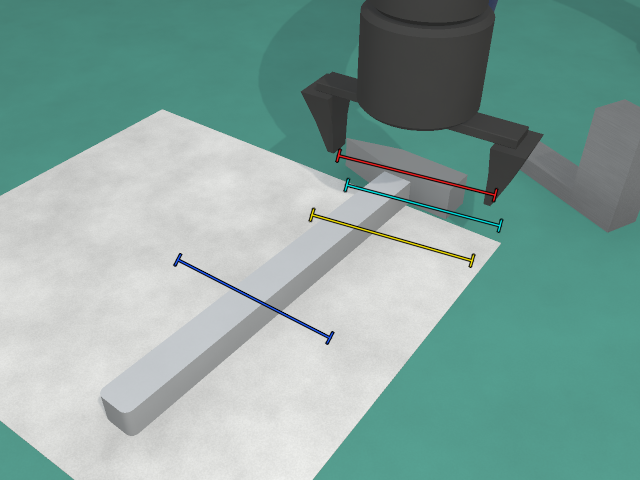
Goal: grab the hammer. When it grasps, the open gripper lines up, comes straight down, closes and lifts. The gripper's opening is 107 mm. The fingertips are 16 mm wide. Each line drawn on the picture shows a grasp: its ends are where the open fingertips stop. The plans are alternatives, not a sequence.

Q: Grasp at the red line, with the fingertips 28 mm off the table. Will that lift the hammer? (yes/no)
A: no

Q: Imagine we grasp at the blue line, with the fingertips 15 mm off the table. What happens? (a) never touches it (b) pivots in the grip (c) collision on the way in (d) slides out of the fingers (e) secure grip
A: b
